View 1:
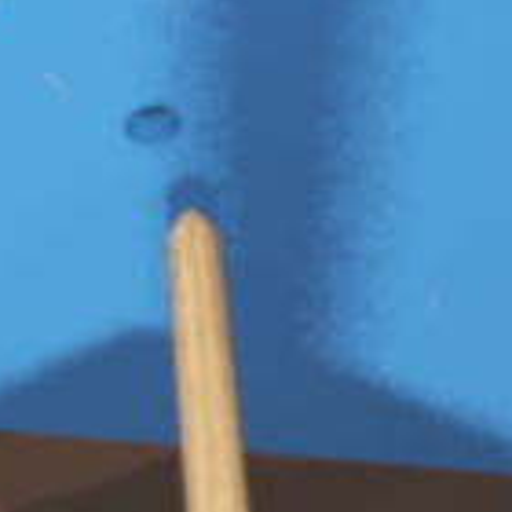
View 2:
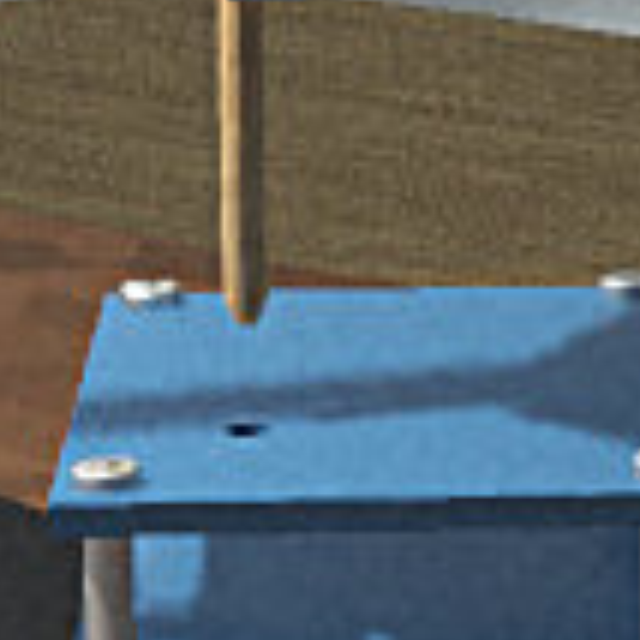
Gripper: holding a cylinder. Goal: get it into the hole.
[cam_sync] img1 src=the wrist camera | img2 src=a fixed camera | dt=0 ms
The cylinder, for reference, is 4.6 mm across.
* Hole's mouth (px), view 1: (152, 126)
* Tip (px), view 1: (189, 218)
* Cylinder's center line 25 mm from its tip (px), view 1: (211, 456)
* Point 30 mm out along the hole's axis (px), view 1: (161, 394)
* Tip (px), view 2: (247, 324)
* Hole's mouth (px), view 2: (247, 429)
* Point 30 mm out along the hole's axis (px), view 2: (240, 149)
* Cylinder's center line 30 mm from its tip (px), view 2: (240, 41)
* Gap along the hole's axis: 11 mm
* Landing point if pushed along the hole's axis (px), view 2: (249, 422)
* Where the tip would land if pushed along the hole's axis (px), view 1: (185, 129)
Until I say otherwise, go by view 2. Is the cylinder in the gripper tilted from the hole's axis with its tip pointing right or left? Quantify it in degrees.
0°
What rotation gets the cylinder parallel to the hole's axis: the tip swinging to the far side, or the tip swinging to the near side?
Far side
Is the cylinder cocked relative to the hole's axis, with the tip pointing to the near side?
Yes
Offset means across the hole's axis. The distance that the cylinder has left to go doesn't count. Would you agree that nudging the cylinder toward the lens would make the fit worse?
No
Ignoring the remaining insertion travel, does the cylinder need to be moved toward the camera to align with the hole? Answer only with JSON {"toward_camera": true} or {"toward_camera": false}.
{"toward_camera": true}
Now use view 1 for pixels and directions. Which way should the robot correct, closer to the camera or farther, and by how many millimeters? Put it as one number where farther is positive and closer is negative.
-1 mm
